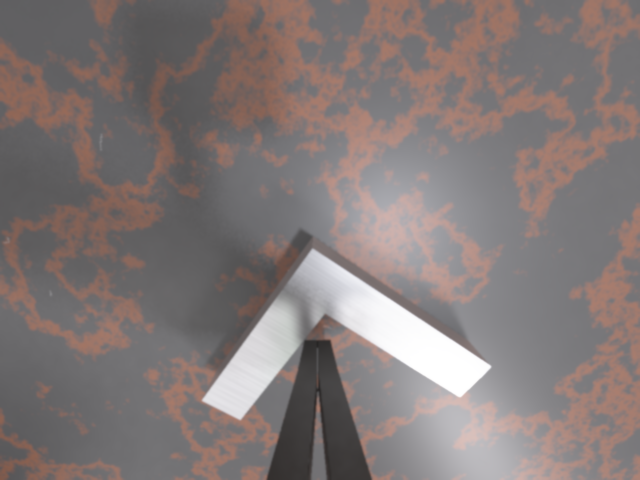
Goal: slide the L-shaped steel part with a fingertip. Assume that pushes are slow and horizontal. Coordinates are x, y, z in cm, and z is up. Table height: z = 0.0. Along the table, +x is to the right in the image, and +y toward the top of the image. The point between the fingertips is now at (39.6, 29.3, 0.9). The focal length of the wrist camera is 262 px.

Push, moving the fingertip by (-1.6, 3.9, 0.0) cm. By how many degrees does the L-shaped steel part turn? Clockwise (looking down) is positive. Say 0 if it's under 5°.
25

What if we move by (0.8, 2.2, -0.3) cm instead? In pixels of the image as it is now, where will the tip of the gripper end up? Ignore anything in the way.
(334, 306)

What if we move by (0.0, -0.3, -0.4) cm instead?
(317, 348)

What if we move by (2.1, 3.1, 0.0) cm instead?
(362, 292)
